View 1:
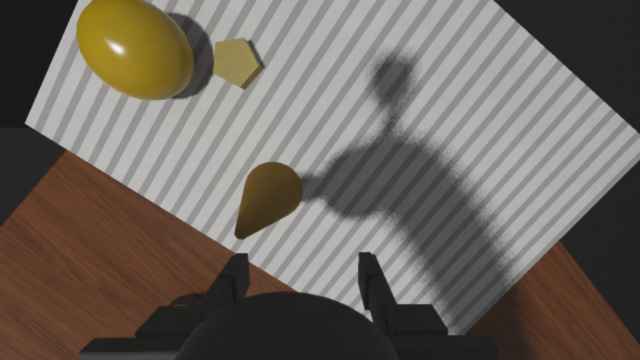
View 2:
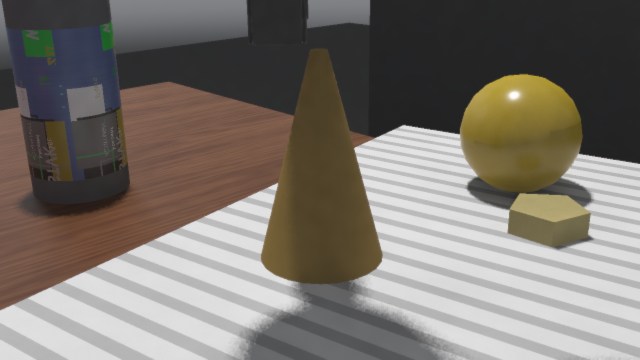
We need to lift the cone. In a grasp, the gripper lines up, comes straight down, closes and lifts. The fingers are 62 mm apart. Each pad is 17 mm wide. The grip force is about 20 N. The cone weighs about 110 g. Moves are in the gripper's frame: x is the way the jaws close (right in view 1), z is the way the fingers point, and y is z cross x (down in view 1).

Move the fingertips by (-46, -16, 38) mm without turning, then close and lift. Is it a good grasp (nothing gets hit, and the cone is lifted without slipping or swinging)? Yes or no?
Yes

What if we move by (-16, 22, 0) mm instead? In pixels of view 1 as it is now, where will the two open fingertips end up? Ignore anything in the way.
(224, 302) and (329, 301)

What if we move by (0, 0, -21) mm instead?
(236, 294) and (365, 293)

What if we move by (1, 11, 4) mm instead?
(254, 281) and (358, 280)

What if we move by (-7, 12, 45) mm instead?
(258, 248) and (338, 247)
